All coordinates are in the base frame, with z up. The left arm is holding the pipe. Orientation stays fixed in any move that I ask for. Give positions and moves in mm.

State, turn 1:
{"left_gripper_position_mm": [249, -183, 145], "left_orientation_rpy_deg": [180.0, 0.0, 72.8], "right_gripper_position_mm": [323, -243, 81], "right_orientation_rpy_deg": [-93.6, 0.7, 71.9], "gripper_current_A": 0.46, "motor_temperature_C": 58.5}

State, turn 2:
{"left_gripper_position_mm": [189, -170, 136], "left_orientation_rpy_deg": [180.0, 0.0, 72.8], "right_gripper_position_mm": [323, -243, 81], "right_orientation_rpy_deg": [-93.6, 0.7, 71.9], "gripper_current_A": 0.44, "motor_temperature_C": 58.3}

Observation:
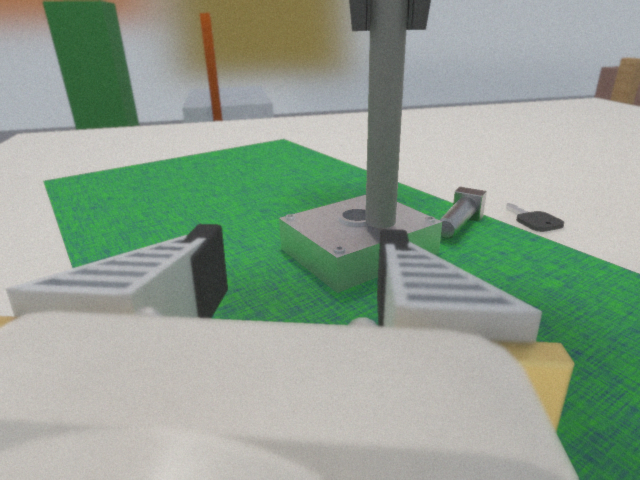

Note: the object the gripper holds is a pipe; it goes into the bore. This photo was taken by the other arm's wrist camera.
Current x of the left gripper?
189
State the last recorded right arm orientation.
[-93.6, 0.7, 71.9]
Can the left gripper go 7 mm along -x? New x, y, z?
[182, -170, 136]
